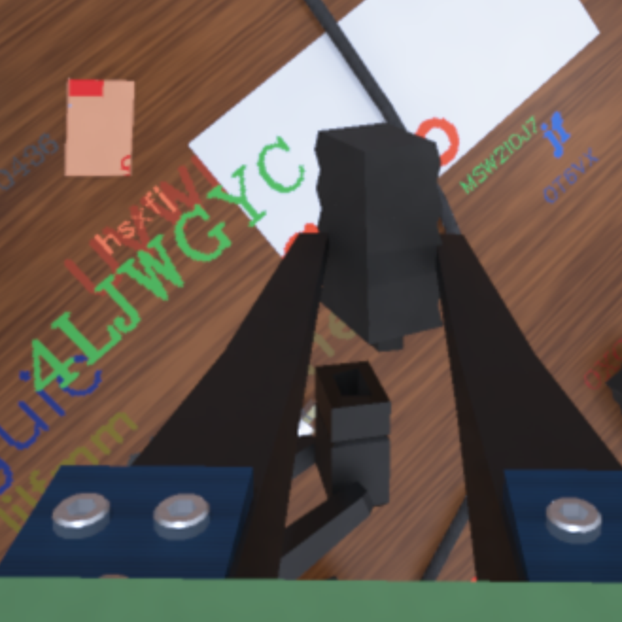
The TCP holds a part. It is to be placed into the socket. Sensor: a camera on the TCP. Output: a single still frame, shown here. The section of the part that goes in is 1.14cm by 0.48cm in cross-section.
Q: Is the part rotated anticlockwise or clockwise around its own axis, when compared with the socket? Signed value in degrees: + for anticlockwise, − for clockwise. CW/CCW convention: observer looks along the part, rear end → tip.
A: +12.3
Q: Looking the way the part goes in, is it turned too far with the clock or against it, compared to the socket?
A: Against it
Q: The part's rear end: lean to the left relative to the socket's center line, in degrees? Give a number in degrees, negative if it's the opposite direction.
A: +1.9
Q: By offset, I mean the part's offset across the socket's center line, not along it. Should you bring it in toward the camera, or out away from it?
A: Out away from it
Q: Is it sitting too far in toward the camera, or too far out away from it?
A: Too far in toward the camera
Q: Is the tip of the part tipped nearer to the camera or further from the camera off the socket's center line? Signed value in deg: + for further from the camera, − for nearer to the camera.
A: +0.8
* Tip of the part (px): (379, 342)
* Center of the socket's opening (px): (351, 383)
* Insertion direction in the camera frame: [-0.01, 0.99, 0.17]
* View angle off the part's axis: 64.7°
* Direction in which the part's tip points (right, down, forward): [0.02, 0.98, 0.18]
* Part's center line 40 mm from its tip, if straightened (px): (382, 150)
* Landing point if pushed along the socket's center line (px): (379, 395)
